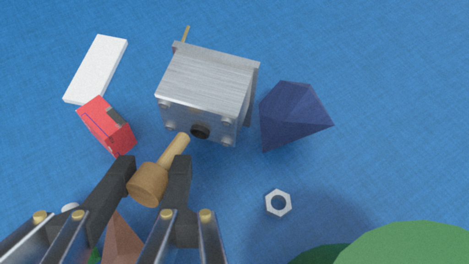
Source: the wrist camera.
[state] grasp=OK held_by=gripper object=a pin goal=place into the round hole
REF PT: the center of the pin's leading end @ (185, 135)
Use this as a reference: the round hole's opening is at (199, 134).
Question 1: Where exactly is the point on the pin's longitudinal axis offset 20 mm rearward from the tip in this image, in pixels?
(167, 160)
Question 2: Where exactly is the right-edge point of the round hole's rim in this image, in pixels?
(206, 137)
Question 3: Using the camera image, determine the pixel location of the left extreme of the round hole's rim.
(191, 131)
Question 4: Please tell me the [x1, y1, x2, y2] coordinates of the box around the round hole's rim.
[191, 130, 206, 138]
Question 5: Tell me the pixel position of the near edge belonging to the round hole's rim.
(200, 131)
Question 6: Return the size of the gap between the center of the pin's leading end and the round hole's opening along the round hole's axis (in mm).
5.1
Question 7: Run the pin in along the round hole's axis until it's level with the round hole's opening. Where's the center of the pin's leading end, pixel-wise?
(188, 128)
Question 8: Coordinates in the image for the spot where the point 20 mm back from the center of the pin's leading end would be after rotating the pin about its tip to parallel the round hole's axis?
(172, 166)
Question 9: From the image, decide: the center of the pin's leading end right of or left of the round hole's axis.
Left
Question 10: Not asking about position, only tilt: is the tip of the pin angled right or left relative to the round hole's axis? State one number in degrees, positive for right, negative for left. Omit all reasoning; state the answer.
10.7
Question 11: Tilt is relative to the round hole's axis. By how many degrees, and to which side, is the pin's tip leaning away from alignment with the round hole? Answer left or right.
10.7 degrees, right
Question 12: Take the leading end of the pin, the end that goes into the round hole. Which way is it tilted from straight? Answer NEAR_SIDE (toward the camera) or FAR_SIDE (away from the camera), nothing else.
FAR_SIDE
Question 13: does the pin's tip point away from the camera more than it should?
yes
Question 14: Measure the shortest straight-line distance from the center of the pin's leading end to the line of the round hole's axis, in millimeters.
7.5
